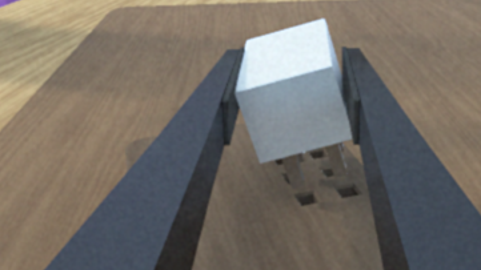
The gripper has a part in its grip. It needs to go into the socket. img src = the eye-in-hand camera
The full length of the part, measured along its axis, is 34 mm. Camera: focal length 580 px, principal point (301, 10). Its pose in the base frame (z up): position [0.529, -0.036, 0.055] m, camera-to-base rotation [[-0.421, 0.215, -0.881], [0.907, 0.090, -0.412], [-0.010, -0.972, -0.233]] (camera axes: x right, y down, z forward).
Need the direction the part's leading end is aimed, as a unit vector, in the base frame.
[-0.17, 0.22, -0.96]
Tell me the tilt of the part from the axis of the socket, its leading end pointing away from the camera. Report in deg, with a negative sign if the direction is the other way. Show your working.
If it were straight, the part would be seen about 63° from end-on
It's seen about 60° from end-on
Its top leans 63 - 60 = 3° closer to the camera, so its leading end points farther from the camera
So: 3
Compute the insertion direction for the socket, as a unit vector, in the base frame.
[0.00, 0.00, -1.00]
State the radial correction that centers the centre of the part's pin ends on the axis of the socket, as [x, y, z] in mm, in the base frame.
[-2.7, -2.6, 0.0]
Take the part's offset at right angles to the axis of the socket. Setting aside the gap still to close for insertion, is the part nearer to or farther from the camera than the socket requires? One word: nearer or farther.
nearer
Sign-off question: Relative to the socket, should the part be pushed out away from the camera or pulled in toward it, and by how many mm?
Out away from the camera, 3.5 mm
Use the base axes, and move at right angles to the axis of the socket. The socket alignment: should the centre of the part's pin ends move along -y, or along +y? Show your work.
Move right ≈ -1.3 mm, along [-0.40, 0.92, 0.00]
Move farther from the camera ≈ 3.5 mm, along [-0.92, -0.40, 0.00]
y: -1.3 × 0.92 + 3.5 × -0.4 = -2.6 mm
So: -y
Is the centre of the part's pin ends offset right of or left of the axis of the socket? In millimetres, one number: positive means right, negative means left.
1.3
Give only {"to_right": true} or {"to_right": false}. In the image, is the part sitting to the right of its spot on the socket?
{"to_right": true}
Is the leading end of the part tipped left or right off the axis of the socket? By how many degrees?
Right, 16°
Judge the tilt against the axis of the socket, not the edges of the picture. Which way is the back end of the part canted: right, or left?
It's canted left.
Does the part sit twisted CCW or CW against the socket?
It sits twisted 18° CW.
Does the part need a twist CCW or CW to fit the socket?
It needs an 18° twist CCW.
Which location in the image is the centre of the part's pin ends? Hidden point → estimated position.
(317, 154)
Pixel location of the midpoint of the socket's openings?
(313, 173)
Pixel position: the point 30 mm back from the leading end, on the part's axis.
(288, 63)
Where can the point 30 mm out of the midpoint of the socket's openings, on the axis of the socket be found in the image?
(313, 80)
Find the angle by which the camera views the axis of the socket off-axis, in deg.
61°
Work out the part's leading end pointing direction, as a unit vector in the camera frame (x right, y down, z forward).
[0.28, 0.92, 0.28]
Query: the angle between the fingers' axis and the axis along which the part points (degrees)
86°
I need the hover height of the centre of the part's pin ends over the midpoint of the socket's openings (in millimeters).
8.1 mm
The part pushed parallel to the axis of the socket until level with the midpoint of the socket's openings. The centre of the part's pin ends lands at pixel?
(318, 179)
